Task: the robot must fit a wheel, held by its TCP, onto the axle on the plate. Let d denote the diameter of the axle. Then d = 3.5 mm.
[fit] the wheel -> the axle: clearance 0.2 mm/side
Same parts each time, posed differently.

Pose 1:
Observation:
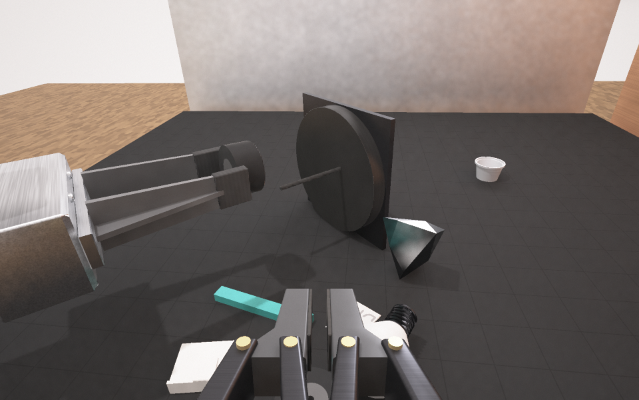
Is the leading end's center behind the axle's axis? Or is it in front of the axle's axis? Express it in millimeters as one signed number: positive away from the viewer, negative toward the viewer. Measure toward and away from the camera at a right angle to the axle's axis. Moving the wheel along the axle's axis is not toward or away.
-13
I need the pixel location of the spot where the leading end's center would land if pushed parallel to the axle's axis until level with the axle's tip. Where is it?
(278, 158)

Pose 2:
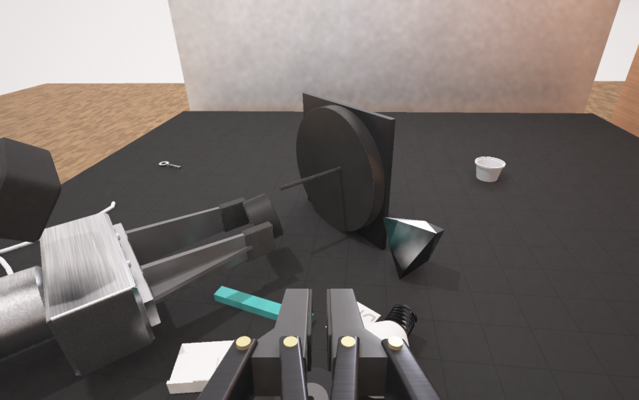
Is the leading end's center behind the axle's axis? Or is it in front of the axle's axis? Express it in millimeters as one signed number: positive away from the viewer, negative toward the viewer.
11
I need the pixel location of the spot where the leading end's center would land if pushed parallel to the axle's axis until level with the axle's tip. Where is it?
(282, 211)

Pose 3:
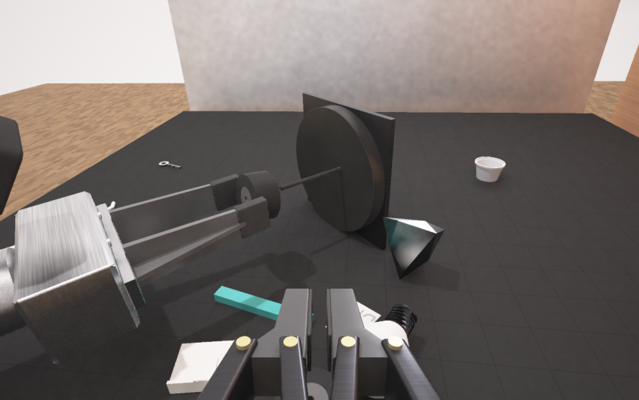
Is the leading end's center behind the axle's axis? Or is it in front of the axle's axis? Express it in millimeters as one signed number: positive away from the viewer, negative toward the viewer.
-3
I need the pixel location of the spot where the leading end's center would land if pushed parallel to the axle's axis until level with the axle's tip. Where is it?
(282, 190)

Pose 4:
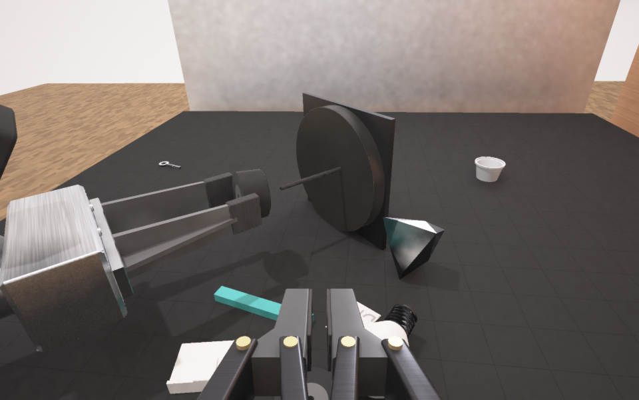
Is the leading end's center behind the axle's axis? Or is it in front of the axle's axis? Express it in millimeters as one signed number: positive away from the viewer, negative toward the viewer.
-1
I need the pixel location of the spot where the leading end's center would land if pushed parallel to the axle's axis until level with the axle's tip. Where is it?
(280, 187)

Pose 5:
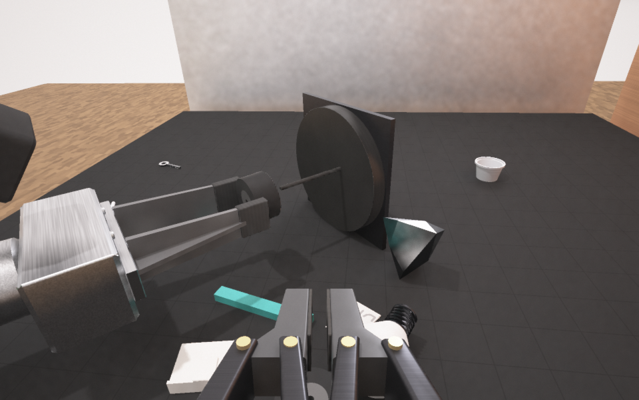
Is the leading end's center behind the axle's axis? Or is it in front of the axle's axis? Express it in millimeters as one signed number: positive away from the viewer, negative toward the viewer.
1
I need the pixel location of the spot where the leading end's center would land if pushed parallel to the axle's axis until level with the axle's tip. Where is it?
(280, 189)

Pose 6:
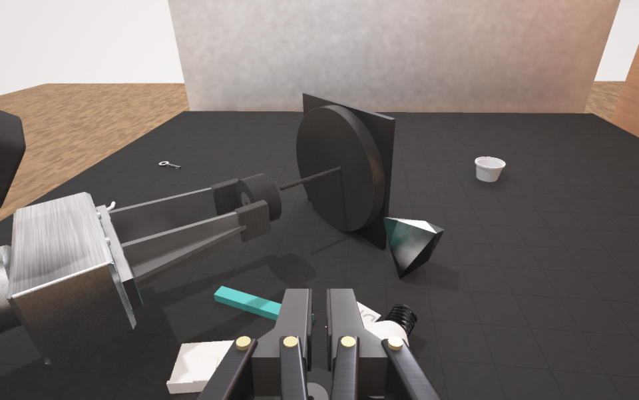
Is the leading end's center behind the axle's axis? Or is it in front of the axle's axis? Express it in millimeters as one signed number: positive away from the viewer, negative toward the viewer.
-5
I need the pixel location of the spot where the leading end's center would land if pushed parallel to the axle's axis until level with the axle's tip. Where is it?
(284, 191)

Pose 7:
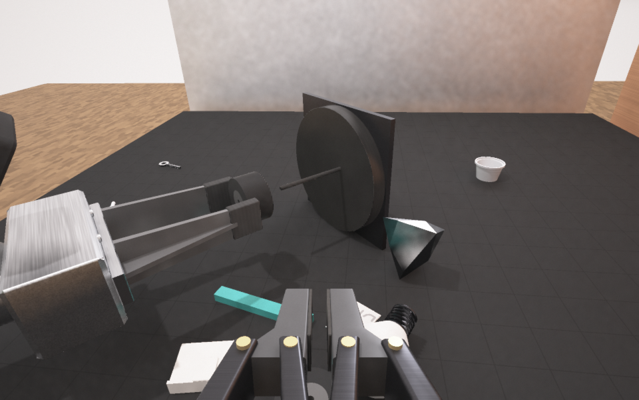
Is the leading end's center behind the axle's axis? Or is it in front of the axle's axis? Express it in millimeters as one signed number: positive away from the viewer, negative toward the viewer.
0
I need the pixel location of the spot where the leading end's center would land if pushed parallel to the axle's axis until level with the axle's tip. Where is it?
(280, 188)

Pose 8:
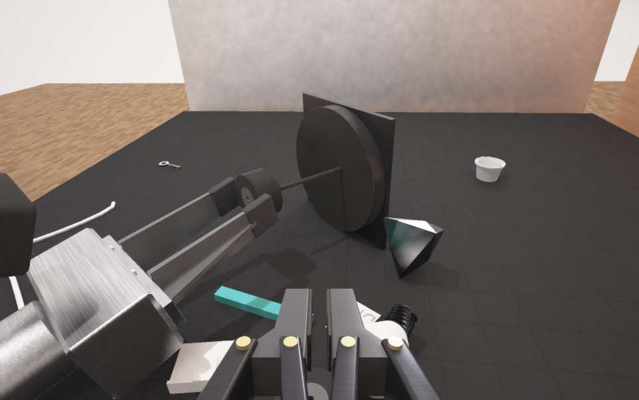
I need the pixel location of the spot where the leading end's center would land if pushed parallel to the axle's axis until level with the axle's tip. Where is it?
(279, 187)
